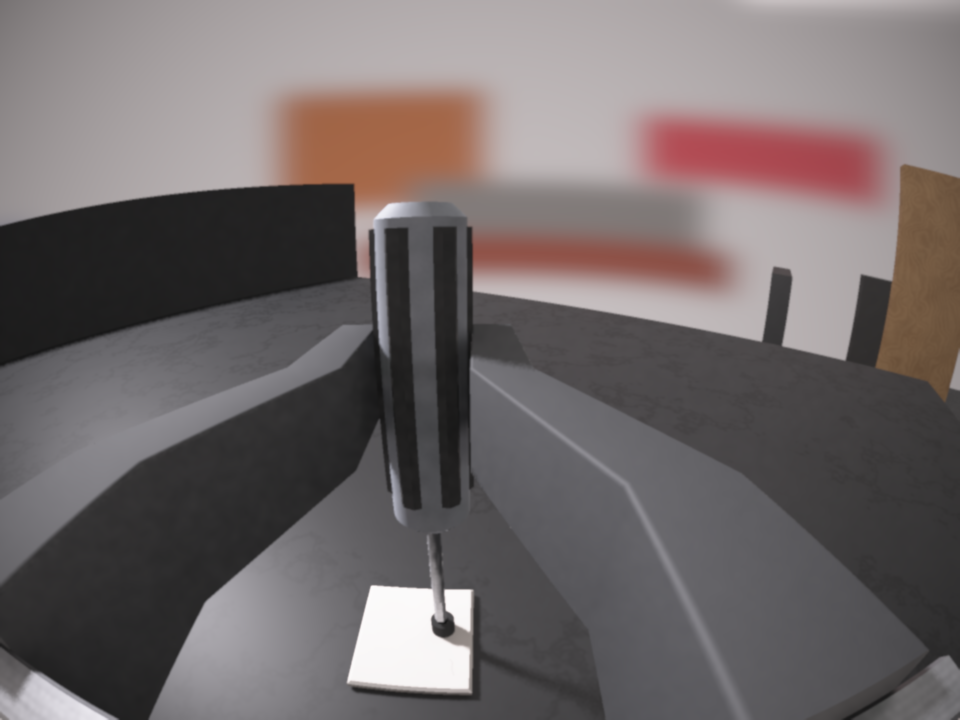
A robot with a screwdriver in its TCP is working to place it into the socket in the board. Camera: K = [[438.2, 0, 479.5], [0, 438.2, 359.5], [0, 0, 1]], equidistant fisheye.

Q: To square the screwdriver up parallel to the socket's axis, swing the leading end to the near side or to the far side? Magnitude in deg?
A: far side, 2°

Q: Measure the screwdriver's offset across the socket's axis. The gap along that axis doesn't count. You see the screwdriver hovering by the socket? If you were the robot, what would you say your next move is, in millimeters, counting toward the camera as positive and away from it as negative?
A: -0.7 mm

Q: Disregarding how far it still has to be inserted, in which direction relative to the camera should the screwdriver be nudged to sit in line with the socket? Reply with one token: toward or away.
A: away
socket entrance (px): (442, 619)
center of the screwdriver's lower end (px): (440, 618)
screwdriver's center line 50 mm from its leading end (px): (431, 493)
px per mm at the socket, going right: 3.1
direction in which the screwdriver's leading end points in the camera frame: [0.00, 0.96, 0.29]
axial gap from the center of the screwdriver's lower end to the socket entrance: 1.3 mm
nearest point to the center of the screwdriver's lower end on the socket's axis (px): (442, 616)
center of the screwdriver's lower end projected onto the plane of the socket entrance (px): (441, 620)
